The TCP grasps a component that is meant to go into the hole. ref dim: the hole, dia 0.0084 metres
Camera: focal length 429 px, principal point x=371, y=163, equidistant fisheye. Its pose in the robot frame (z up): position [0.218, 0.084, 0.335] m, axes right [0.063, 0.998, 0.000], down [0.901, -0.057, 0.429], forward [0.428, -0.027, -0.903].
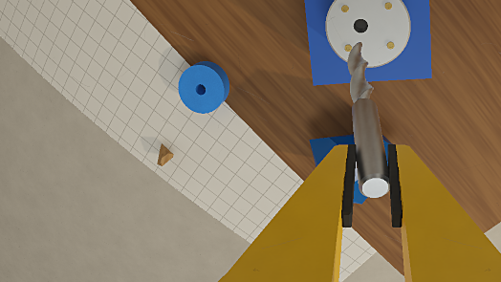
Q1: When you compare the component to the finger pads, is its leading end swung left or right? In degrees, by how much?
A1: Left, 5°

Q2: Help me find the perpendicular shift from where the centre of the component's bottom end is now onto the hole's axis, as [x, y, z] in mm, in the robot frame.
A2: [-0.7, 0.0, 0.0]

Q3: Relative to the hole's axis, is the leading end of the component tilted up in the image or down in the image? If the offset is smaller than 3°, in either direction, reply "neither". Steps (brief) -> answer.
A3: Leading end at x=356, y=50
50 mm back along its center line: x=365, y=114
If it were straight, that would be at x=350, y=80
The difference has a component of 35.7 px down in the image
At about 3.17 px/mm, that's 35.7 / 3.17 = 11.3 mm
Its back end leans asin(11.3 / 50) = 13° that way, so its leading end points up in the image
So: Up

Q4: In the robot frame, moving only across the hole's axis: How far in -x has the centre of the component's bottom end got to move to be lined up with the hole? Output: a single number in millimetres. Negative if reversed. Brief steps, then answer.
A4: Move right ≈ 0.0 mm, along [0.06, 1.00, 0.00]
Move down in the image ≈ -0.7 mm, along [1.00, -0.06, 0.00]
x: 0.0 × 0.06 + -0.7 × 1.0 = -0.7 mm
So: 0.7

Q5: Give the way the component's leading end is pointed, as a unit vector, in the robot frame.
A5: [-0.23, -0.07, -0.97]

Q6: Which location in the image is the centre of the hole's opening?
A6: x=360, y=25

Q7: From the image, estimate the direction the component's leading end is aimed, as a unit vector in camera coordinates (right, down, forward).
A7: [-0.09, -0.62, 0.78]

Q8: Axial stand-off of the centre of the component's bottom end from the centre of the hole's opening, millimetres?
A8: Can't tell exactly from nearly end-on: about 61 to 87 mm. A side view would help.

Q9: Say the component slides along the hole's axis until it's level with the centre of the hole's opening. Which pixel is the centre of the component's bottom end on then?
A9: x=360, y=27
